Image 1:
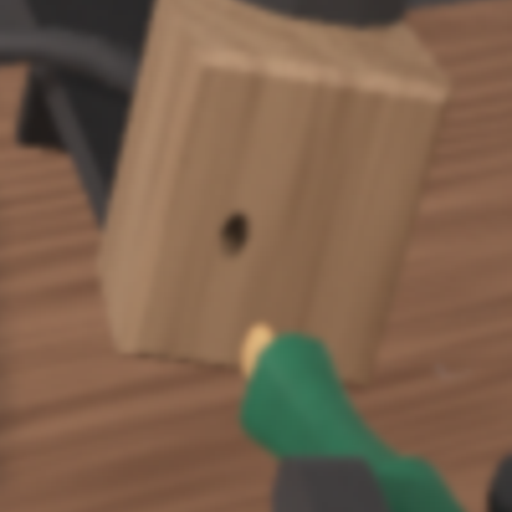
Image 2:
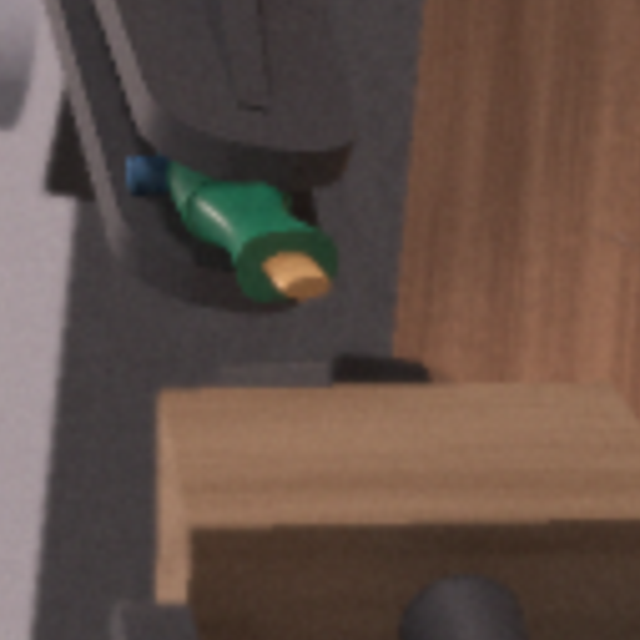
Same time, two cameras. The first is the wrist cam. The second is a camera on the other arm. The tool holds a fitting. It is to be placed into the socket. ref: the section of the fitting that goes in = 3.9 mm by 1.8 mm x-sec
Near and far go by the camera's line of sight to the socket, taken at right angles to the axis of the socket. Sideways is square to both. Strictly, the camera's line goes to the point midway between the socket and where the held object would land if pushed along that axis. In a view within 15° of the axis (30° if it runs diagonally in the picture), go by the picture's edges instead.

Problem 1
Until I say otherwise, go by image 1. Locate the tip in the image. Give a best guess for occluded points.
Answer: [255, 348]

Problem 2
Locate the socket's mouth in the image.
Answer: [234, 236]

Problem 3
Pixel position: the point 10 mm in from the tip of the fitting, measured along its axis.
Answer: [309, 423]

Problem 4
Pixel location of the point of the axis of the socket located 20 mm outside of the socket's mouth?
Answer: [288, 373]

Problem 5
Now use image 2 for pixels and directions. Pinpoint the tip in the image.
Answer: [307, 287]

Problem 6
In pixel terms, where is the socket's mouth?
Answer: [394, 471]

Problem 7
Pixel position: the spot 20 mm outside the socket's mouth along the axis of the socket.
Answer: [333, 327]

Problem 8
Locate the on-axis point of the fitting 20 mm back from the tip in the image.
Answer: [243, 214]

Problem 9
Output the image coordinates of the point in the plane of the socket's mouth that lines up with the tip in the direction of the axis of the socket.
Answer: [367, 431]

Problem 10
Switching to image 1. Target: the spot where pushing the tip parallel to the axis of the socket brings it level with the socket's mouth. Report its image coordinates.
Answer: [203, 209]

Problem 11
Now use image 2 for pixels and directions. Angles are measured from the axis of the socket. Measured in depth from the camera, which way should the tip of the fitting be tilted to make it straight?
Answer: Away from the camera

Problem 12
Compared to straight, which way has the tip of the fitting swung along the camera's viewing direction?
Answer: Toward the camera

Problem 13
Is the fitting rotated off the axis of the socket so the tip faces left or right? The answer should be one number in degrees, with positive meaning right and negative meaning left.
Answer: 8

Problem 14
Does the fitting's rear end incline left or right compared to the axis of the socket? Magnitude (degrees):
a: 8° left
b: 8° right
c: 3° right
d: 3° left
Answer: a

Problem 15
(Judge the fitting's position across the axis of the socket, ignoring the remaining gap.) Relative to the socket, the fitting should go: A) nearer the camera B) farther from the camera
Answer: B

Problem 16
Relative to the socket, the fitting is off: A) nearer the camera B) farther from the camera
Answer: A

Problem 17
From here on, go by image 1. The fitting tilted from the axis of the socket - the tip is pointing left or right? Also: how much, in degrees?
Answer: 10° left

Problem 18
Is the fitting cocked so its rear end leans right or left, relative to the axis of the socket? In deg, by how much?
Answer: 10° right

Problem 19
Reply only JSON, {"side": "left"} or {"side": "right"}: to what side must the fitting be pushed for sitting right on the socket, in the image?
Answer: {"side": "right"}

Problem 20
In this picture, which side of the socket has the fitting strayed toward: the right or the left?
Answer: It has strayed toward the left.
